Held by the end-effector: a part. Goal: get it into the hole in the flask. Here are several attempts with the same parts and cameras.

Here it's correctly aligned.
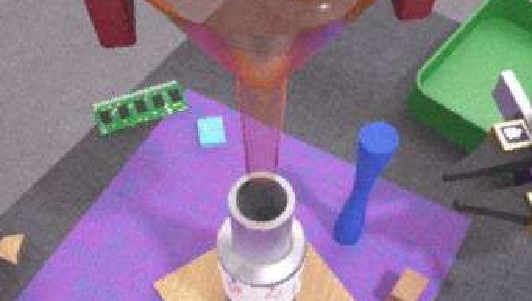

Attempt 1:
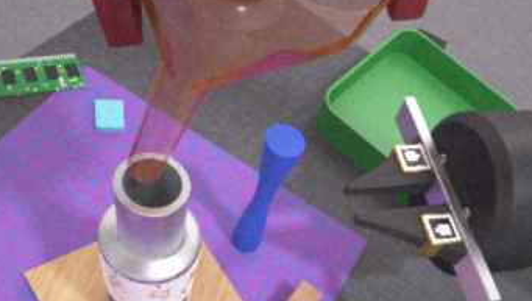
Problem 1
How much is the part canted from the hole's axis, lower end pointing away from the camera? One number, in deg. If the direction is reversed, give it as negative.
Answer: -1
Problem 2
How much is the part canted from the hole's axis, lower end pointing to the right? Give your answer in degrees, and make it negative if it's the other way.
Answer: -15

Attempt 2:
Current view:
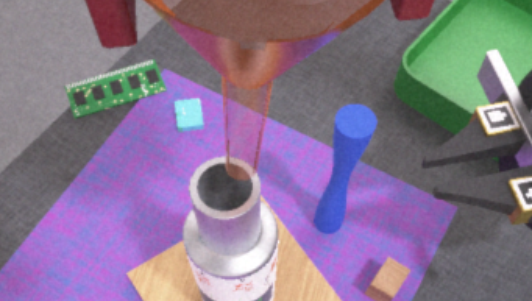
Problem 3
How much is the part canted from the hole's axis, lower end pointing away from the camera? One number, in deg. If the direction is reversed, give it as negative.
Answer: 0
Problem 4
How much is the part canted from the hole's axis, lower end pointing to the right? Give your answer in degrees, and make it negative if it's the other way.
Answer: -4
